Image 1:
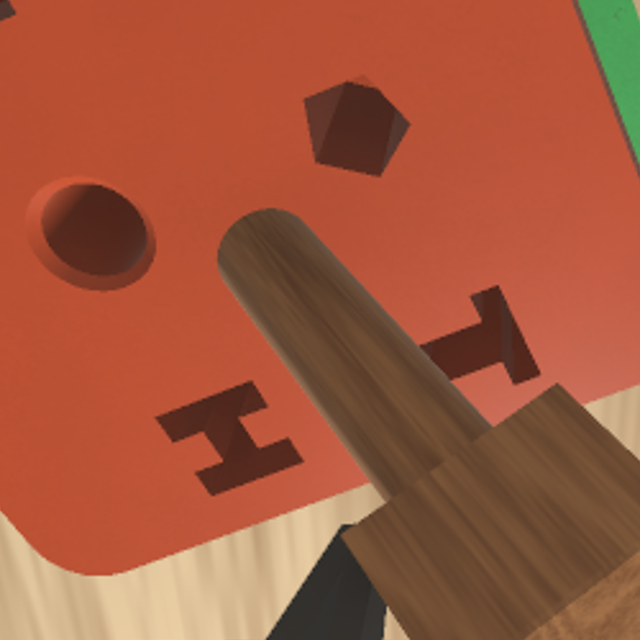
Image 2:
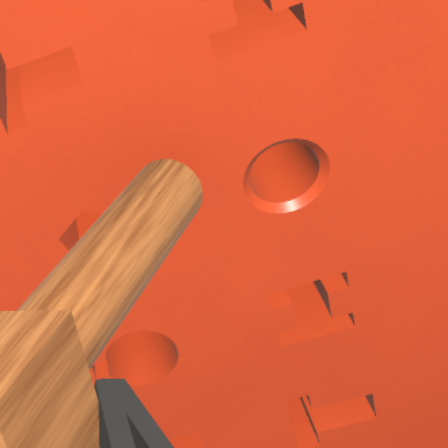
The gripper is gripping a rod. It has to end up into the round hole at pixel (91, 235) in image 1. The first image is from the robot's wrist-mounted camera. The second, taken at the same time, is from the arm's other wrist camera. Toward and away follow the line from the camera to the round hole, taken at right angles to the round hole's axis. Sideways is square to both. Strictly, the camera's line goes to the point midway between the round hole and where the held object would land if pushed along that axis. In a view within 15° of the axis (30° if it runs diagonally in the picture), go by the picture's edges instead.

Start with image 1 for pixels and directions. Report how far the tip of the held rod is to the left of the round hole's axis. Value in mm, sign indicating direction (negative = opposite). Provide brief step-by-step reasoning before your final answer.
Leading end at [264, 252], round hole at [91, 235]
Gap along the axis ≈ 5.6 mm
Pushed straight in, it lands at [272, 234]
Its miss has a component of 156.4 px right
Scale that way ≈ 8.08 px/mm
Offset = 156.4 / 8.08 = 19.4 mm
Answer: -19.4

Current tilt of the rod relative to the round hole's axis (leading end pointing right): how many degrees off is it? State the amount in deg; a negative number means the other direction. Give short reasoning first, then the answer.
Leading end at [264, 252]
50 mm back along its center line: [438, 463]
If it were straight, that would be at [168, 486]
The difference has a component of 225.0 px right
At about 10.58 px/mm, that's 225.0 / 10.58 = 21.3 mm
Its tail end leans asin(21.3 / 50) = 25° that way, so its leading end points left
Answer: -25
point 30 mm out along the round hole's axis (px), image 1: [6, 349]
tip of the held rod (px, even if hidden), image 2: [169, 190]
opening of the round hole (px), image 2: [286, 177]
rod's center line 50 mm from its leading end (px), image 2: [54, 337]
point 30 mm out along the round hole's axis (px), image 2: [340, 272]
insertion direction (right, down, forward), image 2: [-0.02, -0.60, 0.80]
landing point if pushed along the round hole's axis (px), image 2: [164, 174]
